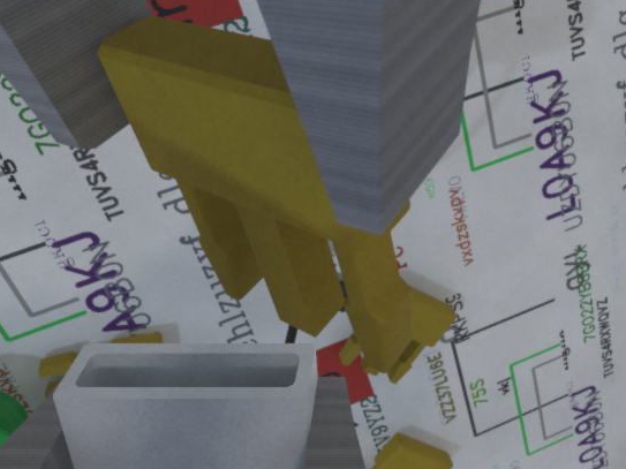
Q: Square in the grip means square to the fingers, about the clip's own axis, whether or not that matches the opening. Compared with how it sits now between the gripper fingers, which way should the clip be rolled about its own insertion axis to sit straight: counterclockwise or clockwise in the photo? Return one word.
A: counterclockwise
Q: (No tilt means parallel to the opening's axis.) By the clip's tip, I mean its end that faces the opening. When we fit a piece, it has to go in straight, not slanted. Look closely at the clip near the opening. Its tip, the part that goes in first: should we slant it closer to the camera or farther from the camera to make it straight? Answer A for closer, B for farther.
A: A
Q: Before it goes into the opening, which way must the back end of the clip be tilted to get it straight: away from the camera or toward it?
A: The back end must be tilted 9° away from the camera.
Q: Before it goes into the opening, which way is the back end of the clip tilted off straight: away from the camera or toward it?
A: The back end is tilted 9° toward the camera.
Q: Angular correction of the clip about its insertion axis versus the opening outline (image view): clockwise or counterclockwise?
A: counterclockwise
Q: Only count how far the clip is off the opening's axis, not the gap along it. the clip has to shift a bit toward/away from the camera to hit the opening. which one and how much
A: away, 12.8 mm
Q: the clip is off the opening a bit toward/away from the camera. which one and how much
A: toward, 12.8 mm
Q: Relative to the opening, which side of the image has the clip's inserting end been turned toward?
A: Right
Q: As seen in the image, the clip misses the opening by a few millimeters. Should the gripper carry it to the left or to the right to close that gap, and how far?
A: To the left, 20.4 mm
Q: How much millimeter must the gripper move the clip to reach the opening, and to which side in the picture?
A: 20.4 mm to the left
